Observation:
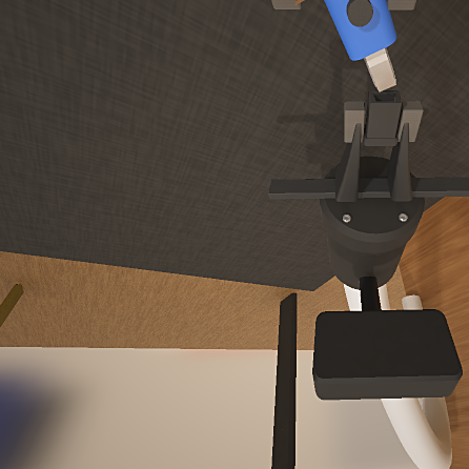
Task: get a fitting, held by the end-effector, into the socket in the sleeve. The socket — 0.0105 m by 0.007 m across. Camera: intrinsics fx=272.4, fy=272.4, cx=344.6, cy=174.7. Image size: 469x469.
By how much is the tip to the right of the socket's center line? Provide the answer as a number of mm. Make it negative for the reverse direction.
0.0
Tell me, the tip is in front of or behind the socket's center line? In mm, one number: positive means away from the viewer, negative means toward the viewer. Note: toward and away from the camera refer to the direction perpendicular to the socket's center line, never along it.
+0.2
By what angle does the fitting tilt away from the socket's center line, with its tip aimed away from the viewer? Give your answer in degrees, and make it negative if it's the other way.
+6
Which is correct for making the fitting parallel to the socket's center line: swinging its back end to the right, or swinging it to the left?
right
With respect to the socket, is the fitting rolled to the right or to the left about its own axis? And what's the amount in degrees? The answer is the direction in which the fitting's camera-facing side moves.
5° right
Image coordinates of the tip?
(386, 84)
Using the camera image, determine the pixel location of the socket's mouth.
(384, 96)
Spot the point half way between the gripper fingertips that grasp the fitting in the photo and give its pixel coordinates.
(344, 1)
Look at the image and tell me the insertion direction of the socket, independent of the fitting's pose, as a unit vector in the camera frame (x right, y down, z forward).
[-0.01, 0.64, 0.77]
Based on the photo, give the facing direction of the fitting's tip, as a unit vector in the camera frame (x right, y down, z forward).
[0.40, 0.56, 0.72]
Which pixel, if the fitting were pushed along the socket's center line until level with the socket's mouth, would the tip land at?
(384, 96)
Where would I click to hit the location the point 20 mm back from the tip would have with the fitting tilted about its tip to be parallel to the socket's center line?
(392, 37)
